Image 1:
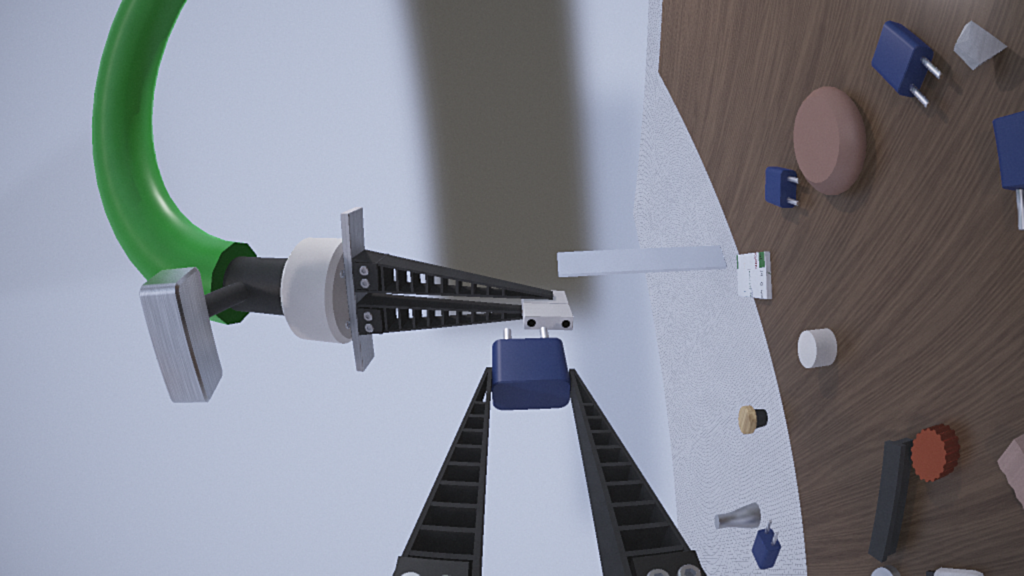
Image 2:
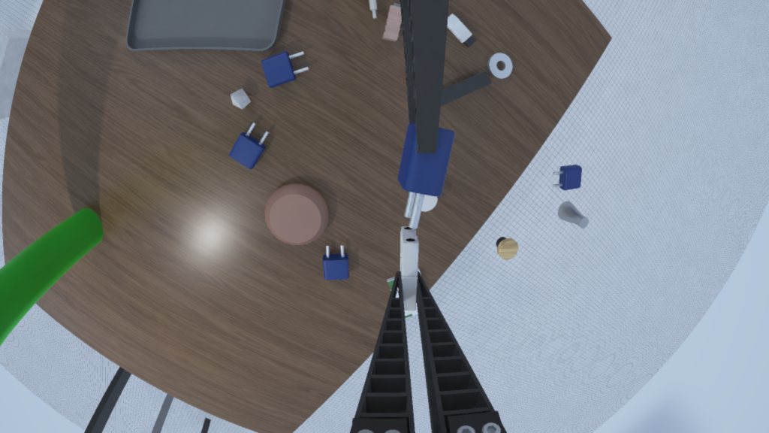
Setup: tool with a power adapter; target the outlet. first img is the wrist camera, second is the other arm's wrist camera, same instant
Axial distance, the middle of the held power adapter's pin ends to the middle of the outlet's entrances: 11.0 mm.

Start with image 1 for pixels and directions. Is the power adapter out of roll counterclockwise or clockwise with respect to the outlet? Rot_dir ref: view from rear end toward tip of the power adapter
counterclockwise
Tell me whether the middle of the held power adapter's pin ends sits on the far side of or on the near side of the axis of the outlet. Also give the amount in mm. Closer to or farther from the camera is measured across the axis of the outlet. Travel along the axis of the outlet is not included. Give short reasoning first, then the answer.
Image 1: tip at (525, 330), outlet at (548, 323)
Image 2: tip at (410, 222), outlet at (409, 233)
Let g be the gap along the axis, d the offset away from image 1's camera, and s the offset to the right in image 1
s ≈ -12.8 mm
In image 1 it looks 1.1 mm out along the axis: 0.43 g + 0.9 d + 0.06 s = 1.1
In image 2 it looks 5.9 mm out along the axis: 0.94 g + 0.09 d + 0.32 s = 5.9
Solving: g = 10.9 mm, d = -3.1 mm
Final answer: near side, 3.1 mm
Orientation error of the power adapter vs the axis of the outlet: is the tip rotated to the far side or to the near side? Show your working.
Tip at (525, 330)
30 mm back along its center line: (529, 368)
If it were straight, that would be at (527, 358)
The difference has a component of 10.6 px to the far side
At about 1.86 px/mm, that's 10.6 / 1.86 = 5.7 mm
Its rear end leans asin(5.7 / 30) = 11° that way, so its tip points to the near side
Final answer: near side
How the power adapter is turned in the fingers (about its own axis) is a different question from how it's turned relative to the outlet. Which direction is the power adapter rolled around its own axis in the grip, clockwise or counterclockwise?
counterclockwise
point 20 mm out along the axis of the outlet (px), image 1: (552, 340)
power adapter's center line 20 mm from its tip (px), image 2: (418, 183)
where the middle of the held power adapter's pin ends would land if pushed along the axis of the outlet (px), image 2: (409, 242)
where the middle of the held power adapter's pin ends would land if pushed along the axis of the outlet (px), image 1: (524, 321)
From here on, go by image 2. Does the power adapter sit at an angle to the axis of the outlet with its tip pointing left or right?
left
